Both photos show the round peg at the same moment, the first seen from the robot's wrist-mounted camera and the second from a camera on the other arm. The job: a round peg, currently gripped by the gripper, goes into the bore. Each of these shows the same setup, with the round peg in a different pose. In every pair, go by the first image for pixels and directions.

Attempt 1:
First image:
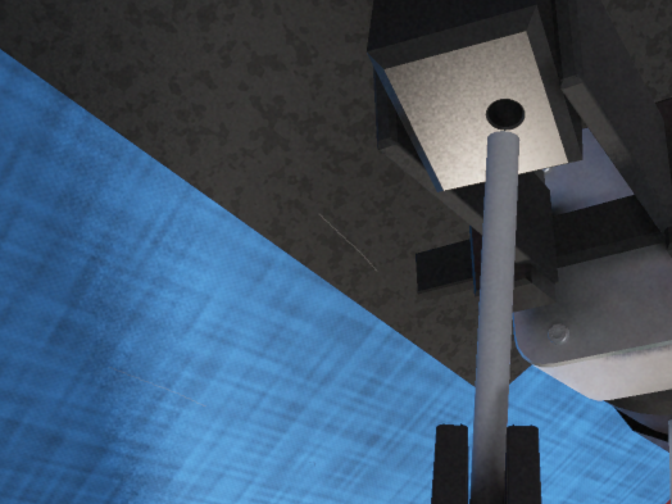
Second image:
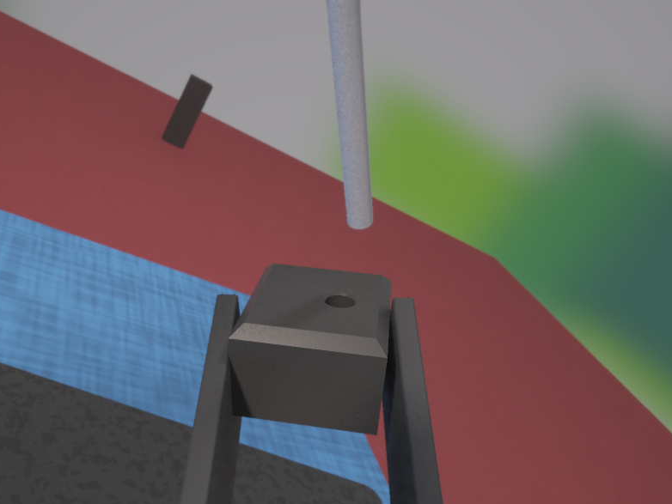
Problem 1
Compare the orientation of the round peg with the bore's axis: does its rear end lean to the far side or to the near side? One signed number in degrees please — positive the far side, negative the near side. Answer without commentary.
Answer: 21
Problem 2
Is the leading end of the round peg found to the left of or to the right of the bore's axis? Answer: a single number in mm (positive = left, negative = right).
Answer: 0.2
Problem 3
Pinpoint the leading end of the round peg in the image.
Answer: (503, 139)
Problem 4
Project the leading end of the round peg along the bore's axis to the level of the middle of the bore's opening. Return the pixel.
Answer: (505, 77)

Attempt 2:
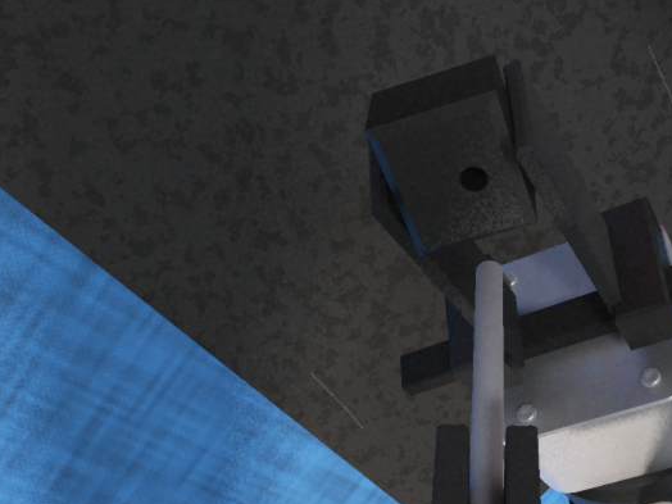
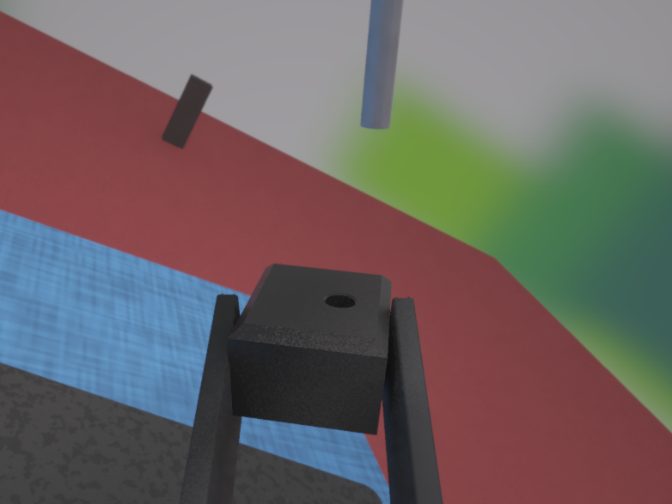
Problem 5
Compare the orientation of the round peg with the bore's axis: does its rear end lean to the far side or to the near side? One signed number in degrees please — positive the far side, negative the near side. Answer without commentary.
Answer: 0
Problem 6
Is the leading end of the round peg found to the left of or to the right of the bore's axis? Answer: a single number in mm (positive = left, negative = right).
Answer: -2.9
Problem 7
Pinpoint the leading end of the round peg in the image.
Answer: (489, 271)
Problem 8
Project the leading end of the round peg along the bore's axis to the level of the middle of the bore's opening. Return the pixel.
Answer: (489, 179)

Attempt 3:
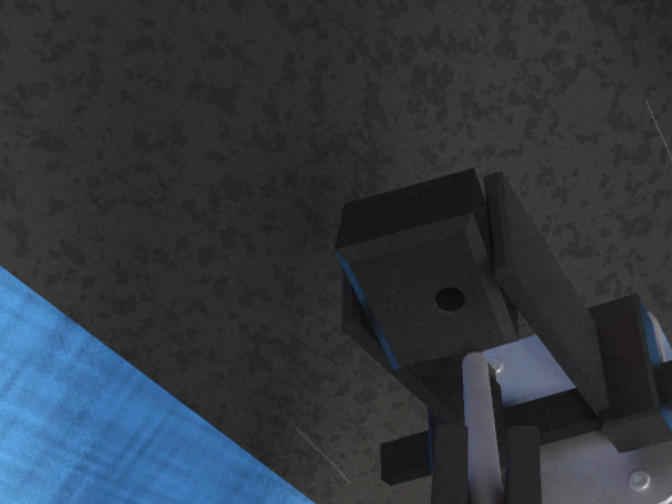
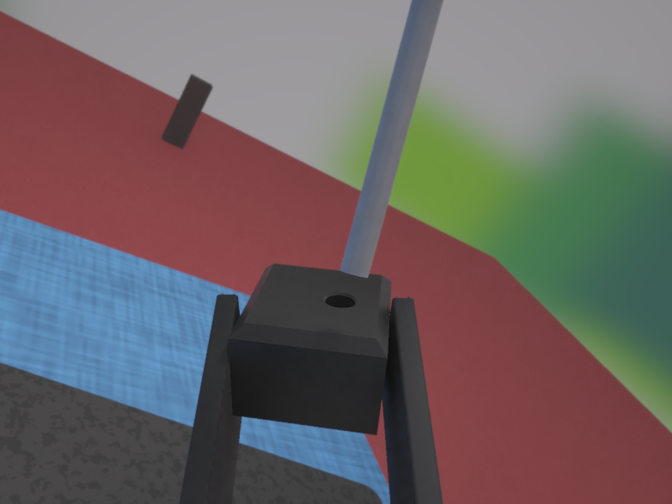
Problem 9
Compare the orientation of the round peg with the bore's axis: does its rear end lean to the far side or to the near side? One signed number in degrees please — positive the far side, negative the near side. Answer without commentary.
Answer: -21
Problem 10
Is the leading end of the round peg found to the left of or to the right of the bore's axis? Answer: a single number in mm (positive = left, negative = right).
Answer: -4.9
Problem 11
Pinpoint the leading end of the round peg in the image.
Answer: (474, 364)
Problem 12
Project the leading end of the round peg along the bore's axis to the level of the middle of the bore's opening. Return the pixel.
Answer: (475, 332)
